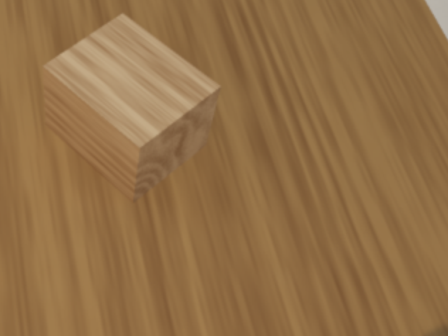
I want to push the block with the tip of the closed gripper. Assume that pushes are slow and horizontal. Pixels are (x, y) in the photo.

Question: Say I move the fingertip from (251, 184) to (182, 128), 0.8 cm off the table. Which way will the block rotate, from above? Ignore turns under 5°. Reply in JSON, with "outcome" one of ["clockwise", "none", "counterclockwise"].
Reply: {"outcome": "counterclockwise"}
